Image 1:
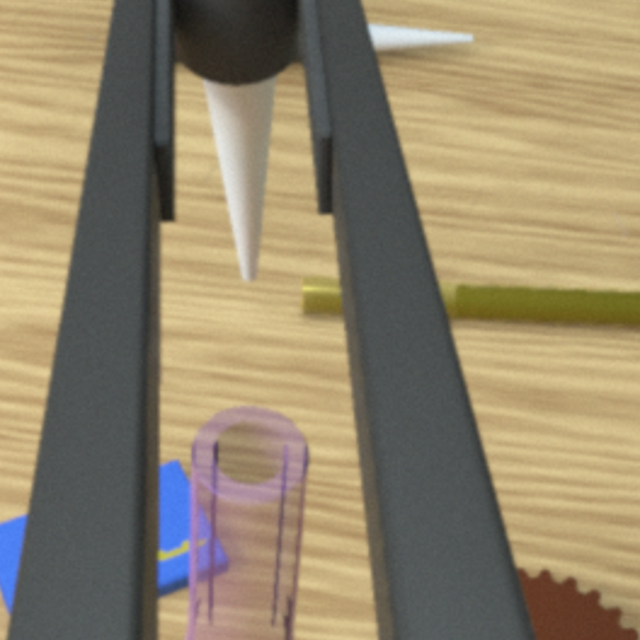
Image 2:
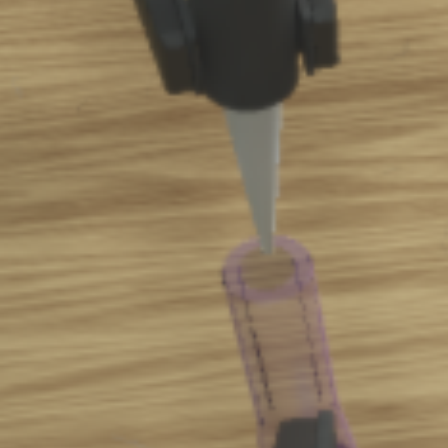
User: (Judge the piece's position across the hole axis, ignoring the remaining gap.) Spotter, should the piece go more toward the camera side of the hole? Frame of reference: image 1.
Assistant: Yes

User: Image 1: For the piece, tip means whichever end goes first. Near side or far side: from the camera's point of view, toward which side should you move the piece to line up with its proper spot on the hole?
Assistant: Near side

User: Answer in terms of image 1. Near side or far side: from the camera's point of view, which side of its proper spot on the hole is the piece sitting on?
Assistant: Far side

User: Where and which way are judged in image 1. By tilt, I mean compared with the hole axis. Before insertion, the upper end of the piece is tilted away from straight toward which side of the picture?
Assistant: Left

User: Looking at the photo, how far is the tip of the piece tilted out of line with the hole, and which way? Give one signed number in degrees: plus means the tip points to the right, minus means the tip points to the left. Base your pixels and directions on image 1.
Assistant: 4°

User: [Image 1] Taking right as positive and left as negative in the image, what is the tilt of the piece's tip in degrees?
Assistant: 4°

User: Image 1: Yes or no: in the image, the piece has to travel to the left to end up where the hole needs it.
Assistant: No

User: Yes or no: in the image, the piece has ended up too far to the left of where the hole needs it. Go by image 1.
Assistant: Yes

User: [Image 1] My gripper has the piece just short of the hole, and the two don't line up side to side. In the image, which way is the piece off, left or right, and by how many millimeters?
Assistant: Left, 1 mm
